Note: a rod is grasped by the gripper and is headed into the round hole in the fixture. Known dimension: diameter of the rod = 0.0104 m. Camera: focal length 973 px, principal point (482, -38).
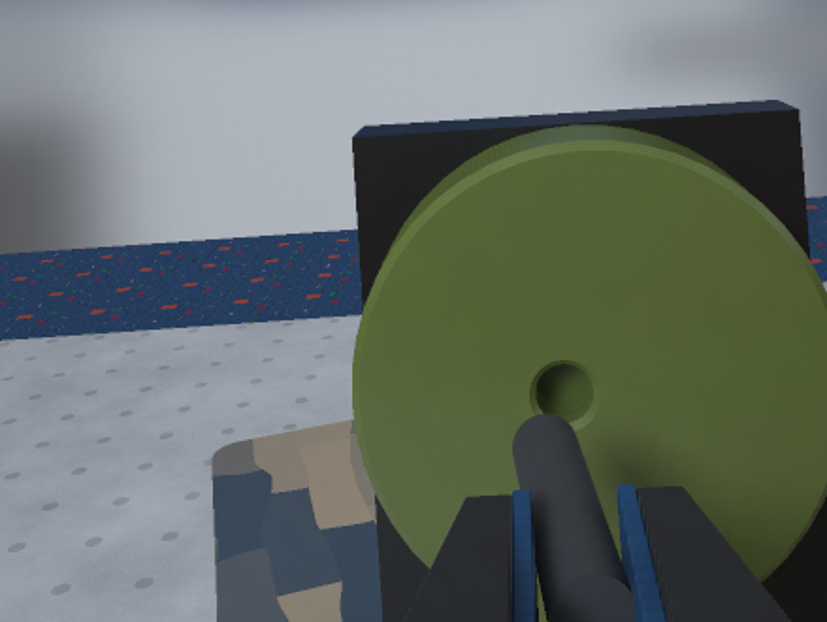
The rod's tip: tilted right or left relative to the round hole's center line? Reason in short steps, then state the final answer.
Tip at (545, 447)
30 mm back along its center line: (576, 559)
If it were straight, that would be at (552, 560)
The difference has a component of 24.0 px right
At about 7.93 px/mm, that's 24.0 / 7.93 = 3.0 mm
Its back end leans asin(3.0 / 30) = 6° that way, so its tip points left
Final answer: Left
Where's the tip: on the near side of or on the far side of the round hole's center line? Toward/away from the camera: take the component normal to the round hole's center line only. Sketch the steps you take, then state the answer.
Tip at (545, 447), round hole at (564, 396)
Gap along the axis ≈ 25.8 mm
Pushed straight in, it lands at (540, 380)
Its miss has a component of 17.4 px to the near side
Scale that way ≈ 5.52 px/mm
Offset = 17.4 / 5.52 = 3.2 mm
Final answer: Near side
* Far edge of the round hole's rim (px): (567, 425)
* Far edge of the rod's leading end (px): (548, 480)
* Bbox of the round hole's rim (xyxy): [535, 366, 593, 425]
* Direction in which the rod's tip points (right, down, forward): [-0.07, 0.03, 1.00]
